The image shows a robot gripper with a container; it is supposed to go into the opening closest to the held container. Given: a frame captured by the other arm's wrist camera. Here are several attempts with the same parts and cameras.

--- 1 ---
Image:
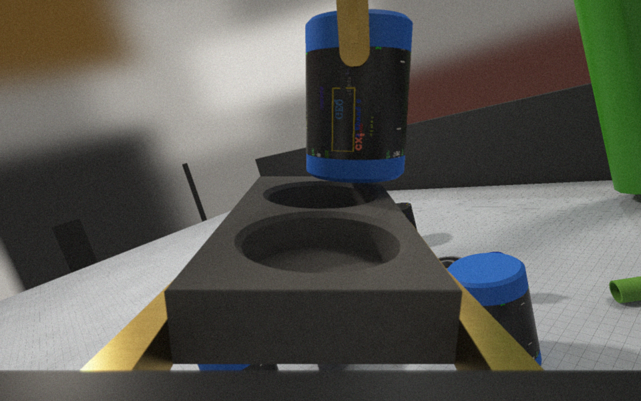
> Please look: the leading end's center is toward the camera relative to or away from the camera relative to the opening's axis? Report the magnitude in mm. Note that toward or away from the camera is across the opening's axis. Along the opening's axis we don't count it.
away, 10 mm
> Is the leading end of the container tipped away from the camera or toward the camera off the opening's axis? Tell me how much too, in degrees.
0°
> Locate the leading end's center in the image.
(354, 173)
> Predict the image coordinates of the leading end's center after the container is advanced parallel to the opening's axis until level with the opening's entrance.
(354, 188)
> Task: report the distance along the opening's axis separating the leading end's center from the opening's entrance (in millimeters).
7 mm

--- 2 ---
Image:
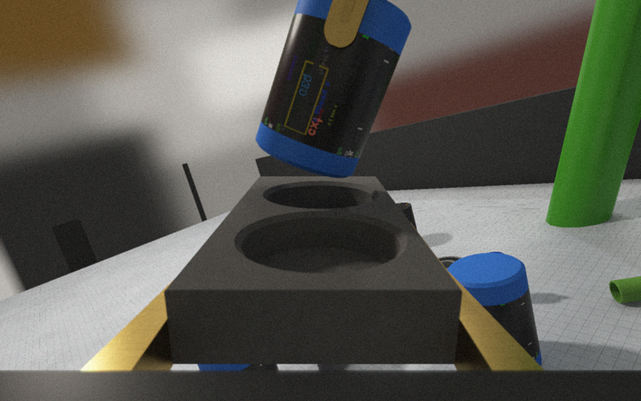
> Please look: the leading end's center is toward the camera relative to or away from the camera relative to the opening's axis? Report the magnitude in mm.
away, 1 mm
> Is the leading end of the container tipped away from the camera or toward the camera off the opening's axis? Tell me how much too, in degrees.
away, 3°
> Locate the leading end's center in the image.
(303, 159)
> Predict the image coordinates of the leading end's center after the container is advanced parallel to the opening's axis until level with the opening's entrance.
(304, 192)
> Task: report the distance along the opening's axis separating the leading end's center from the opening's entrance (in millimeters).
16 mm

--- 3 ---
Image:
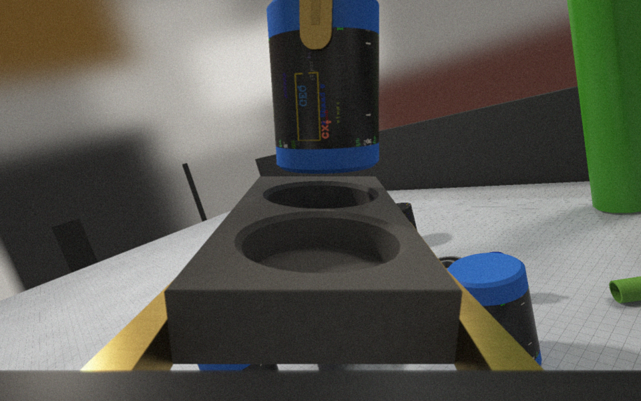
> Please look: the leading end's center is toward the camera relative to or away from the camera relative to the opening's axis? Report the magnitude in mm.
away, 2 mm
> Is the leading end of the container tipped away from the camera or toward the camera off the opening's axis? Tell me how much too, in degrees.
toward, 1°
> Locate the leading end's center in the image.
(327, 165)
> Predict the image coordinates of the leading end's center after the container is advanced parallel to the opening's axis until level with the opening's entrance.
(327, 191)
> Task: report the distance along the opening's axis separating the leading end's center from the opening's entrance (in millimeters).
12 mm
